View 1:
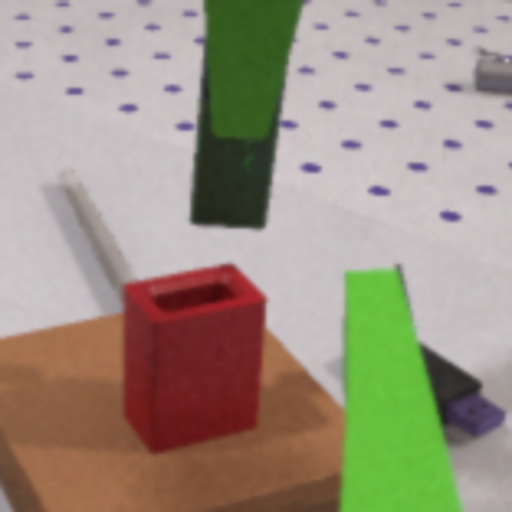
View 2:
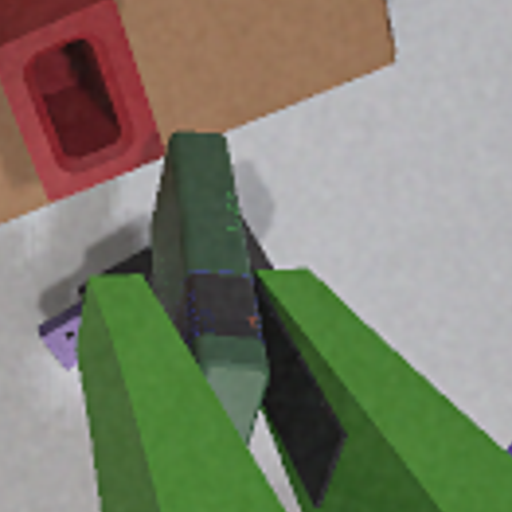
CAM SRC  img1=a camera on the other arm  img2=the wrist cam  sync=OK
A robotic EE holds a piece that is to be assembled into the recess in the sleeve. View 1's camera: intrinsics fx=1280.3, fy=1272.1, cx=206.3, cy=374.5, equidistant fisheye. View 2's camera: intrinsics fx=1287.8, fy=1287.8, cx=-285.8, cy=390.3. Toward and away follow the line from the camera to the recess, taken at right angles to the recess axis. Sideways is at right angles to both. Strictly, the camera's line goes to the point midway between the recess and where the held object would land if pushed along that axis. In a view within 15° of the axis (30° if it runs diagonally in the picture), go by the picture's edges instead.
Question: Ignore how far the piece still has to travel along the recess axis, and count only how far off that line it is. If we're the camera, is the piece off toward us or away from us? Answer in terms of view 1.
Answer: away from us
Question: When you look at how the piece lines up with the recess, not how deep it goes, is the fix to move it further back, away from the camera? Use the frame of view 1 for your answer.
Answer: No
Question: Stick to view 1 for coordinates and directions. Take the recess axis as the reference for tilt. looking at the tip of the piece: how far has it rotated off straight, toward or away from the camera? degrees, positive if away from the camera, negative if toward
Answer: +11°
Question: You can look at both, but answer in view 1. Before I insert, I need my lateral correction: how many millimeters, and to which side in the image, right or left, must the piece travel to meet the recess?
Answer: 7 mm, left
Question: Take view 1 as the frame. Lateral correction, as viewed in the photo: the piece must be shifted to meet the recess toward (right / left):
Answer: Left
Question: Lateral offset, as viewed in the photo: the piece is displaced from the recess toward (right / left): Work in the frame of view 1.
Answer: Right
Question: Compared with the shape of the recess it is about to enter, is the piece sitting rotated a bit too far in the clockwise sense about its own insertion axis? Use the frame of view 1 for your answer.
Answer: Yes
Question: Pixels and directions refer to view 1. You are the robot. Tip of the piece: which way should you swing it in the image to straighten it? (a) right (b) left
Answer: a
